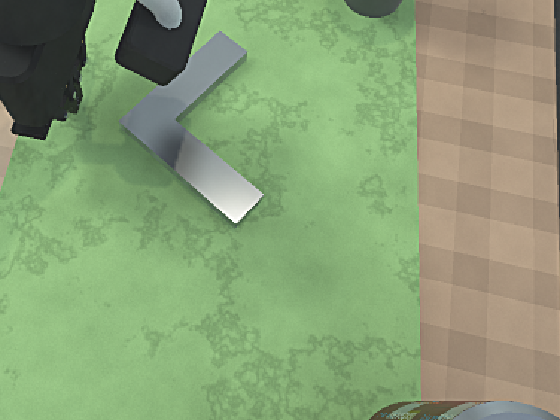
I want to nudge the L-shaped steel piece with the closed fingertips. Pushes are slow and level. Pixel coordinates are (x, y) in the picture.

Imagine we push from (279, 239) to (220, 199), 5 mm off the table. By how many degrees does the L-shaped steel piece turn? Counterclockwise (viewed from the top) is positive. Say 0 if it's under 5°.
-8
